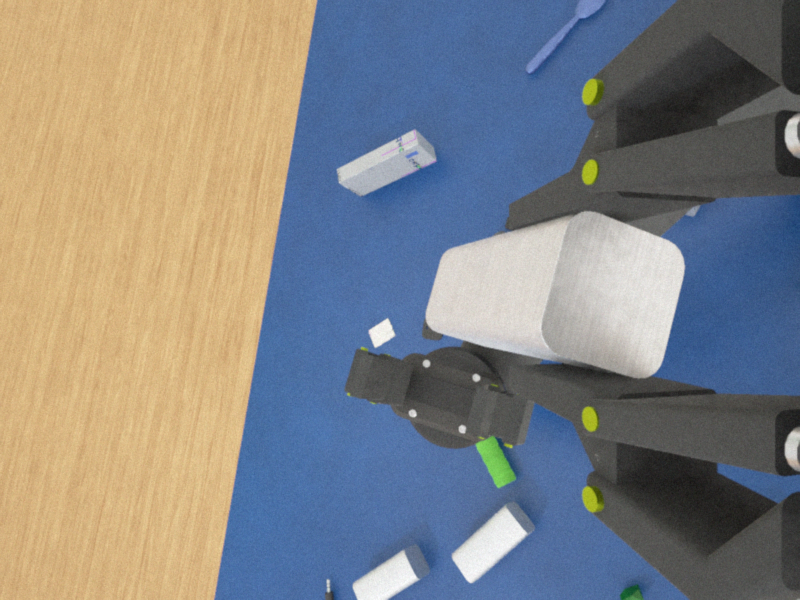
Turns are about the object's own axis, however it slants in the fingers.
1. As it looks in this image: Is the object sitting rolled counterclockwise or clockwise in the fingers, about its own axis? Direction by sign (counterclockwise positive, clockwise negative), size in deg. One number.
-17

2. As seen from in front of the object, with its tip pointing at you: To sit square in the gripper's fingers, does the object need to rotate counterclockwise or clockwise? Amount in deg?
clockwise, 17 degrees

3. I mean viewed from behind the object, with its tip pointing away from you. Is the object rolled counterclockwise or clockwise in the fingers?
clockwise
